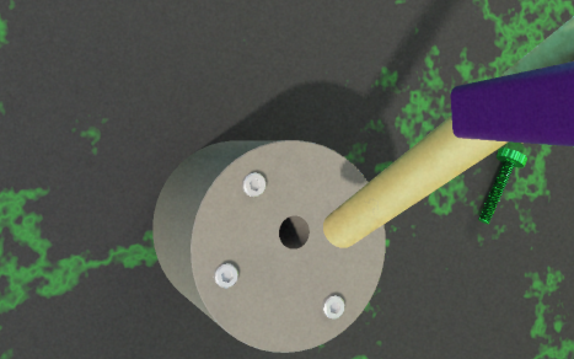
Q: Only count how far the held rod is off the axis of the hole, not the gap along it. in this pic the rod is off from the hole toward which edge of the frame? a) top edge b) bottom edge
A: a
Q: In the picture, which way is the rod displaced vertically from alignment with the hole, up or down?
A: Up
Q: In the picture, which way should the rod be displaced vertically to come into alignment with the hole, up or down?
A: Down
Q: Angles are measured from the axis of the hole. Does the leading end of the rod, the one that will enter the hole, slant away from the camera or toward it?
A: away
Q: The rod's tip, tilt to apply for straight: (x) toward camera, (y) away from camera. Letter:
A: x
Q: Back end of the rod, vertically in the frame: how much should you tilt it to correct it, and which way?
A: 23.9°, down
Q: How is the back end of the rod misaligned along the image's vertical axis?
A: Tilted up
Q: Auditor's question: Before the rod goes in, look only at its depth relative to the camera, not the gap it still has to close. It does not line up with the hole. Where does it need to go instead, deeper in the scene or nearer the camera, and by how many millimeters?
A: Deeper in the scene, 1.3 mm
